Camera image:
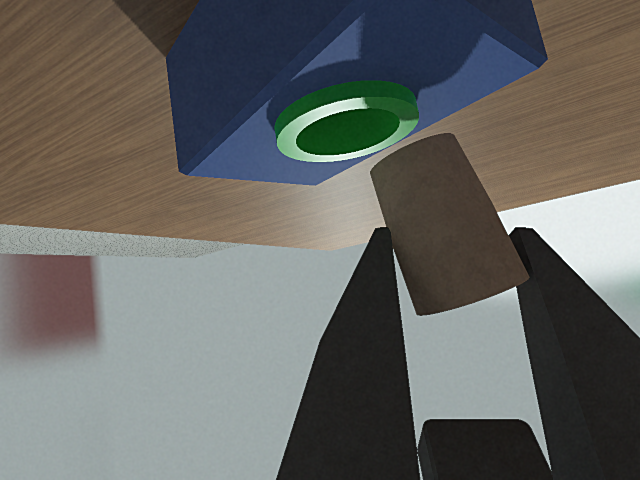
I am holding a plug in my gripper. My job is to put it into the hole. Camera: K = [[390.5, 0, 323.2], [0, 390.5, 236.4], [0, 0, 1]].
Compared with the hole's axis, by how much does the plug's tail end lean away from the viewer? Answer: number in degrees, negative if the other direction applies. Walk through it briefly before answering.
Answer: If it were straight, the plug would be seen about 72° from end-on
It's seen about 76° from end-on
Its tail end leans 76 - 72 = 4° away from the viewer, so its leading end points toward the viewer
=> 4
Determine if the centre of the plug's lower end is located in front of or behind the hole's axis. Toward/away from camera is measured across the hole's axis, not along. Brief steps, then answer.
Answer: Leading end at (411, 156), hole at (347, 134)
Gap along the axis ≈ 8.7 mm
Pushed straight in, it lands at (405, 128)
Its miss has a component of 7.3 px away from the viewer
Scale that way ≈ 1.36 px/mm
Offset = 7.3 / 1.36 = 5.4 mm
=> Behind
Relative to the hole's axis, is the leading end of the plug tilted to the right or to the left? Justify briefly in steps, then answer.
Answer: Leading end at (411, 156)
30 mm back along its center line: (452, 254)
If it were straight, that would be at (433, 259)
The difference has a component of 20.5 px to the right
At about 3.77 px/mm, that's 20.5 / 3.77 = 5.4 mm
Its tail end leans asin(5.4 / 30) = 10° that way, so its leading end points to the left
=> Left
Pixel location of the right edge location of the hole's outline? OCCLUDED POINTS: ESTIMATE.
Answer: (399, 121)
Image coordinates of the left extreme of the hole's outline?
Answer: (297, 147)
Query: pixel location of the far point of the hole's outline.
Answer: (354, 152)
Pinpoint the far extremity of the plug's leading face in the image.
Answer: (410, 167)
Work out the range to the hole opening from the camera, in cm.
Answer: 11.5 cm
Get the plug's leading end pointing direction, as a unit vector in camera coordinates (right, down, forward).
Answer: [-0.35, -0.93, 0.14]
